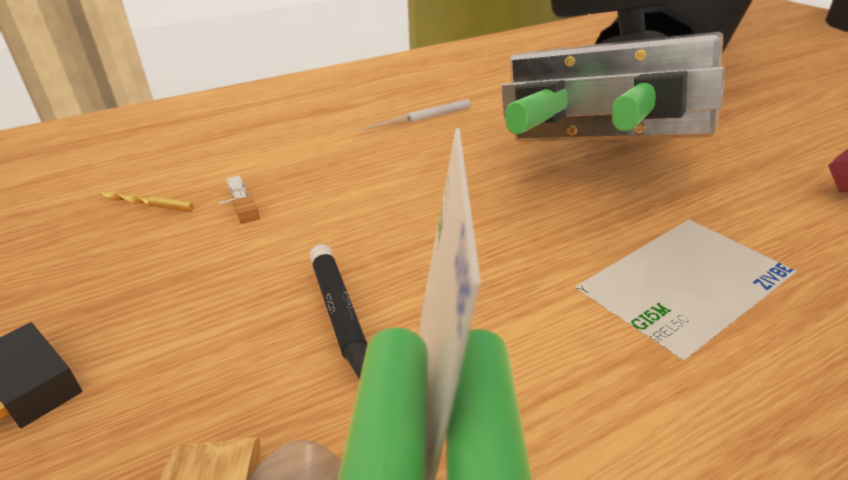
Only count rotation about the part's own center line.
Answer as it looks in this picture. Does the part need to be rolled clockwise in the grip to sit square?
No
